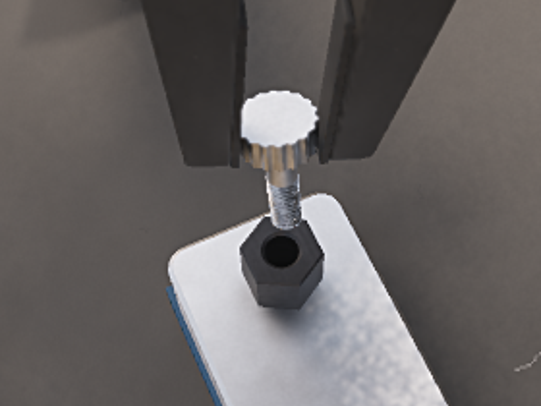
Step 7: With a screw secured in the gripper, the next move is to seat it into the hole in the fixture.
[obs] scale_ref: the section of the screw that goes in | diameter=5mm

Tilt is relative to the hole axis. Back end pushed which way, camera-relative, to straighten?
Toward the camera.
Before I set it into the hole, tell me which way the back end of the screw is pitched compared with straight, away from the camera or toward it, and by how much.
Away from the camera by 16°
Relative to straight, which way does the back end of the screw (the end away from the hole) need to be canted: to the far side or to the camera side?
Camera side
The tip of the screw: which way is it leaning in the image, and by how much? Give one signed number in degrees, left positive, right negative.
-3°
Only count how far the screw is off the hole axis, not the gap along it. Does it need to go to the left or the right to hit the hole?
left
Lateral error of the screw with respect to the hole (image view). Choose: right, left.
Right
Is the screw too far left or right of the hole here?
right
